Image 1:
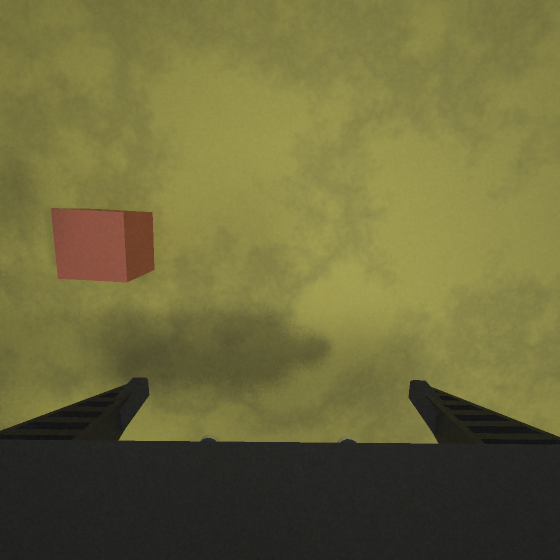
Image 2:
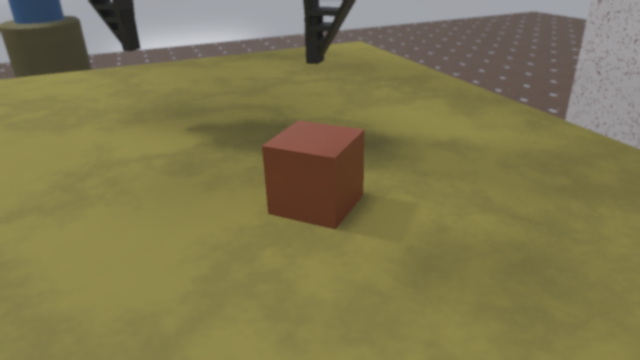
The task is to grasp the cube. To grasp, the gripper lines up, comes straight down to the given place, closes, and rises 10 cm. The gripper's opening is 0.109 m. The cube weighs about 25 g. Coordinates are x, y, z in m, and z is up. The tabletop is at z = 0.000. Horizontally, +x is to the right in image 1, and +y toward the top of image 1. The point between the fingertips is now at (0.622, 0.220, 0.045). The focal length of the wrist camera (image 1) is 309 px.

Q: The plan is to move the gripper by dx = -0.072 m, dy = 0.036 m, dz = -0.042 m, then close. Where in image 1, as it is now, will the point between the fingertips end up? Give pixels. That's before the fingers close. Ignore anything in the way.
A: (142, 281)

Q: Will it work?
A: No

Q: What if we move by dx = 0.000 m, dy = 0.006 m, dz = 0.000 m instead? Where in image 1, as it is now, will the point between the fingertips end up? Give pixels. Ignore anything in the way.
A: (278, 375)

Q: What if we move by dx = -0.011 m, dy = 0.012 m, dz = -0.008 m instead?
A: (254, 353)

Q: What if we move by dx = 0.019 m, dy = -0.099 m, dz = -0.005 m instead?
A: (316, 559)

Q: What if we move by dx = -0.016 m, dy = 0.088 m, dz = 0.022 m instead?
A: (222, 154)

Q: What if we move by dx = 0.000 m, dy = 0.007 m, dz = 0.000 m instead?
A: (278, 373)

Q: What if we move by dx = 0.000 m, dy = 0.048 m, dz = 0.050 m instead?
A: (277, 320)

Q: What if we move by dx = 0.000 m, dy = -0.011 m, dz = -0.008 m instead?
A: (279, 399)
